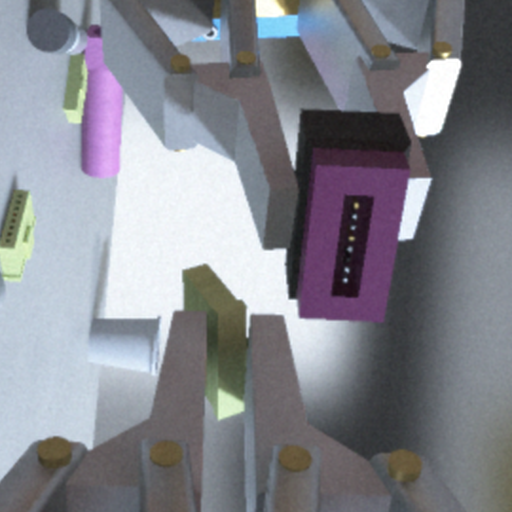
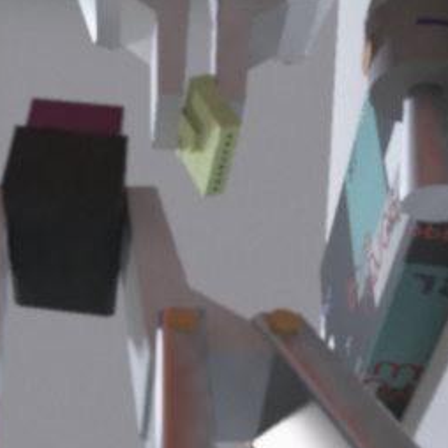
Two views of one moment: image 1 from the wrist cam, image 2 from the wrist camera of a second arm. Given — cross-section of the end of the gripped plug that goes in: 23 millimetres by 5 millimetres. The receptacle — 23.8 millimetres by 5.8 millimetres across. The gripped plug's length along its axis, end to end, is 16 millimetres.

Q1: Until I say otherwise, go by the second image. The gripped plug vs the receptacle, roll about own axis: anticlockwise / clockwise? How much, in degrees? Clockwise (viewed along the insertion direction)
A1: anticlockwise, 3°
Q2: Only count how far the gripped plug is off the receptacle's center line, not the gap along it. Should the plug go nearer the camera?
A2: Yes
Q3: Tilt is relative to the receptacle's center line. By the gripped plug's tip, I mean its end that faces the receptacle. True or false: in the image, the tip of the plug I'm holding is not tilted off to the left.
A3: True
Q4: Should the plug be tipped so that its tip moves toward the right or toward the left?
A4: Its tip should move toward the left.
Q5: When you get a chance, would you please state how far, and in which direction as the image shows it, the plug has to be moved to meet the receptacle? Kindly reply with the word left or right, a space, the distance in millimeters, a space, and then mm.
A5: left 30.3 mm
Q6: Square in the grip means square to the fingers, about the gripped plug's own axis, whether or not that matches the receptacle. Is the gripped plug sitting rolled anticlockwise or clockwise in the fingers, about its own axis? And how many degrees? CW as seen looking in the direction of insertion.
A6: anticlockwise, 3°
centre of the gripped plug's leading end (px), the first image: (194, 315)
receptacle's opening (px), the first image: (351, 248)
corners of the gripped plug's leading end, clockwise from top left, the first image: (181, 268), (206, 262), (207, 357), (184, 364)
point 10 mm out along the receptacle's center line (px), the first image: (358, 276)
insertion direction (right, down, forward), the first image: [0.00, -0.52, 0.86]
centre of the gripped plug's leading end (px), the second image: (222, 163)
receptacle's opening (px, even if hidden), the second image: (78, 162)
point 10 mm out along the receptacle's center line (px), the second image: (84, 126)
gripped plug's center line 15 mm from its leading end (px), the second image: (194, 116)
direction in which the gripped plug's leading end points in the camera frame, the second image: [0.31, 0.68, -0.67]
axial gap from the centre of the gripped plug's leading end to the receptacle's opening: 11.6 mm
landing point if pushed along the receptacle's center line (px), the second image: (222, 205)
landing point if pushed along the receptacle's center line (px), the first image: (196, 280)
